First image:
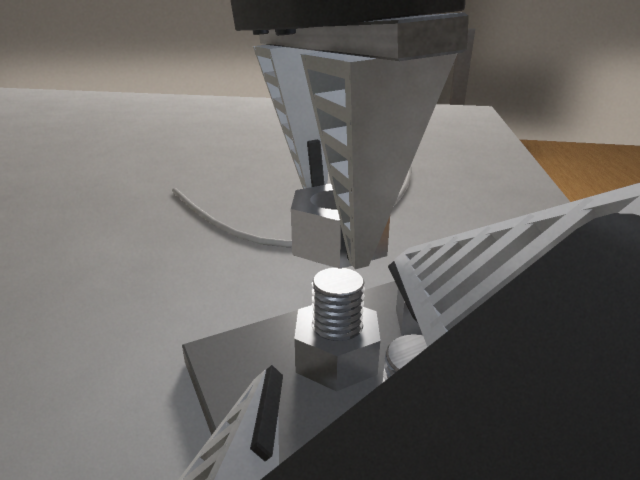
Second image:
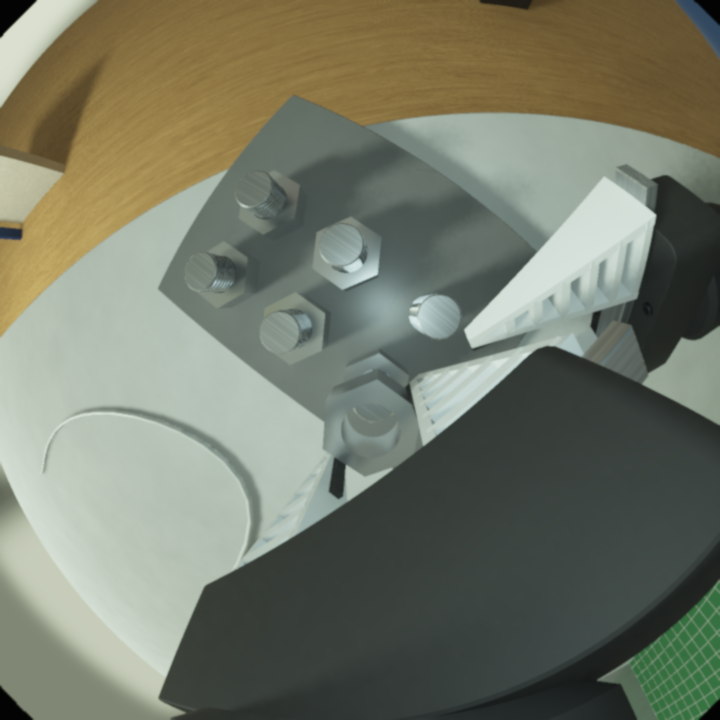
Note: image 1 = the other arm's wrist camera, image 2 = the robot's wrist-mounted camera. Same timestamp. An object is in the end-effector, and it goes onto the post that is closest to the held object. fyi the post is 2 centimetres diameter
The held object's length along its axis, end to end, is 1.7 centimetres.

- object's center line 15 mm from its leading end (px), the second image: (370, 429)
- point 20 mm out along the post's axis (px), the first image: (339, 231)
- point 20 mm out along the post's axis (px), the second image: (372, 418)
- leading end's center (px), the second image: (372, 413)
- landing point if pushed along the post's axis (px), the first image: (338, 279)
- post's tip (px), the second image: (373, 402)
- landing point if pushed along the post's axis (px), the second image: (373, 402)
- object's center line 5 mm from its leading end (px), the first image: (339, 231)
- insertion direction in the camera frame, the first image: [0.00, 0.90, 0.44]
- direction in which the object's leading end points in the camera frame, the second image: [0.06, -0.20, 0.98]
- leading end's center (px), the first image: (339, 244)
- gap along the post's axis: 14.8 mm
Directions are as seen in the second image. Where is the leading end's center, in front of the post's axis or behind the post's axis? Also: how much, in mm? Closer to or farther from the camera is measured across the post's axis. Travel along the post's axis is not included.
0.0 mm
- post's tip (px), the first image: (338, 279)
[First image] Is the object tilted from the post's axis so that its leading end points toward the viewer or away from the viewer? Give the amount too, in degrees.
0°
